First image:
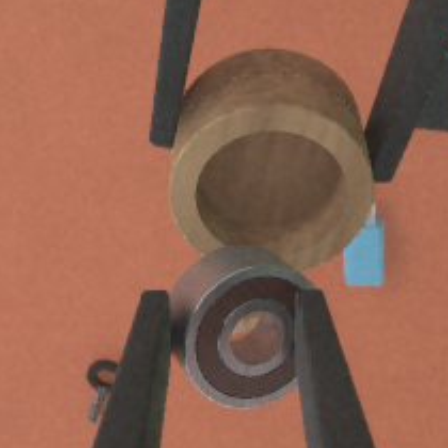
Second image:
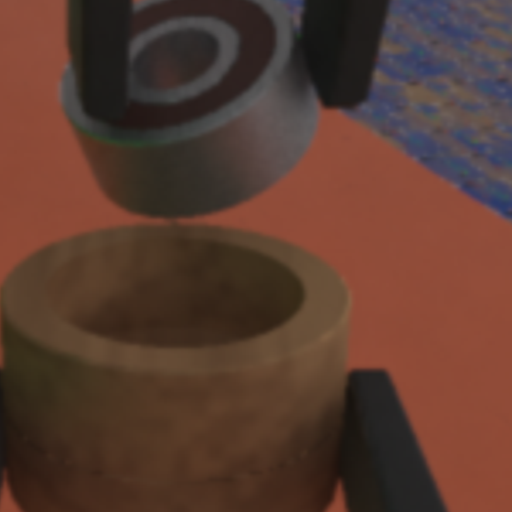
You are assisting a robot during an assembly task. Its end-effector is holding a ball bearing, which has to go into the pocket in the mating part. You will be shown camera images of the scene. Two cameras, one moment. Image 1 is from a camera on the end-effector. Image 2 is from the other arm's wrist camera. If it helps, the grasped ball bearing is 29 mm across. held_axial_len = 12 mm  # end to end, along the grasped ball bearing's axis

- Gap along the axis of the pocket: 11.0 mm

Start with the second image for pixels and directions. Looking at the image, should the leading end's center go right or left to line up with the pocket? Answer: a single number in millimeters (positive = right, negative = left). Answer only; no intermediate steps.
-3.0

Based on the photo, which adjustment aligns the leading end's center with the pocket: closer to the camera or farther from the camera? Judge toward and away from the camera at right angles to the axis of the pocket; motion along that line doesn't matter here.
Closer
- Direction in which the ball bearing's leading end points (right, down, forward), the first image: [-0.36, -0.31, 0.88]
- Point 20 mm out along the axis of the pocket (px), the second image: [177, 120]
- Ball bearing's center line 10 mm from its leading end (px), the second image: [180, 72]
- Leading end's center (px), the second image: [203, 134]

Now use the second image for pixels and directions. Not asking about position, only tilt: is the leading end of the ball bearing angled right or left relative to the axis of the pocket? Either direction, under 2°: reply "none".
Right

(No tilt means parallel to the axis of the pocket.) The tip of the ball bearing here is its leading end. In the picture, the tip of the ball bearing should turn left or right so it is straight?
left
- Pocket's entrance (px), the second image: [175, 288]
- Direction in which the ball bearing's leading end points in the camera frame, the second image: [0.28, 0.65, 0.70]
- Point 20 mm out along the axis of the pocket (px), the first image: [275, 260]
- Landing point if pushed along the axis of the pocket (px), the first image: [233, 279]
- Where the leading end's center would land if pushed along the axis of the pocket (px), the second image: [201, 217]
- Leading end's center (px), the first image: [234, 314]
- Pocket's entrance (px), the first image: [271, 197]

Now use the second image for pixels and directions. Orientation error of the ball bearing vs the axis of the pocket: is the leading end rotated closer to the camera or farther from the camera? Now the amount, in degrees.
Farther, 22°

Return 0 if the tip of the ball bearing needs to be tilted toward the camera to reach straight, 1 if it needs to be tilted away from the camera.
0

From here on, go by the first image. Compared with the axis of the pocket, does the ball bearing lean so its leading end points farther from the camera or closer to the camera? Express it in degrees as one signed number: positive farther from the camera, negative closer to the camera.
17

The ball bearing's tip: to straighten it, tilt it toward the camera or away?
Toward, by 17°.

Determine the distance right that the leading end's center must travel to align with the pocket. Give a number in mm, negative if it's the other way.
8.0
